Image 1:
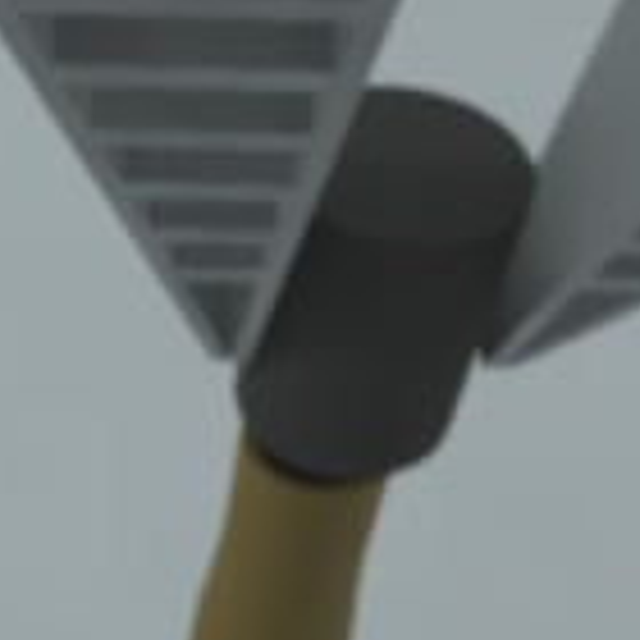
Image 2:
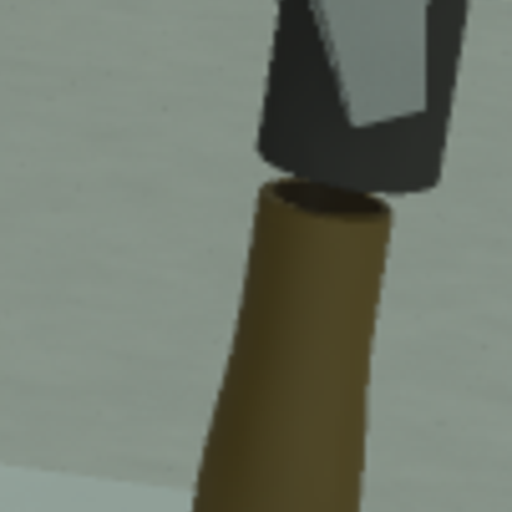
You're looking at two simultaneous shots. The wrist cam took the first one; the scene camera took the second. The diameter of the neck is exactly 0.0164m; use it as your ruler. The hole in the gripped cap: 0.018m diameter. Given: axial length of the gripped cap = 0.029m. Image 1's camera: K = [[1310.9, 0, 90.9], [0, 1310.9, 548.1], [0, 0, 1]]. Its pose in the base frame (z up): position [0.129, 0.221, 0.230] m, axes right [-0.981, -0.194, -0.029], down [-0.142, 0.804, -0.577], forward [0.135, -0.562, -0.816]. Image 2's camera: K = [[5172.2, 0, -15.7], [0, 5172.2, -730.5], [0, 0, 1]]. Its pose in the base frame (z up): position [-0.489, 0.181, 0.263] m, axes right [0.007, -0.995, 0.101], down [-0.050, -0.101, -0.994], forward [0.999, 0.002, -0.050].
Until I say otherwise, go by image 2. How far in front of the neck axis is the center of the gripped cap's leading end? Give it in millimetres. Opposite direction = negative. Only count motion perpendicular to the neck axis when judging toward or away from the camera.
1
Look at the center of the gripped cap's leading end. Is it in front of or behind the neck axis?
In front
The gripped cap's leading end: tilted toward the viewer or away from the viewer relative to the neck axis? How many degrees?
0.0°
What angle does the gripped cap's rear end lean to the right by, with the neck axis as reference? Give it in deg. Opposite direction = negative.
0.0
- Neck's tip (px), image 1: [318, 438]
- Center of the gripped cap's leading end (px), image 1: [342, 397]
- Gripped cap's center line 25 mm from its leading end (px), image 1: [394, 195]
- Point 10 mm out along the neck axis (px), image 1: [335, 369]
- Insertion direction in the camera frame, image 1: [-0.03, 0.61, 0.79]
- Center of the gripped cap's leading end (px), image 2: [347, 165]
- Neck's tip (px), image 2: [326, 198]
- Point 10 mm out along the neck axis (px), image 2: [339, 117]
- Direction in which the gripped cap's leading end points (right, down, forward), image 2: [-0.15, 0.98, 0.10]
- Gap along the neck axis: 5 mm
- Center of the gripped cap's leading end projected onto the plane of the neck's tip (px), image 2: [341, 204]
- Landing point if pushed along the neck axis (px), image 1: [334, 429]
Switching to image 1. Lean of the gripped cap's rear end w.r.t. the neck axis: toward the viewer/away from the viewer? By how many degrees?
0.0°
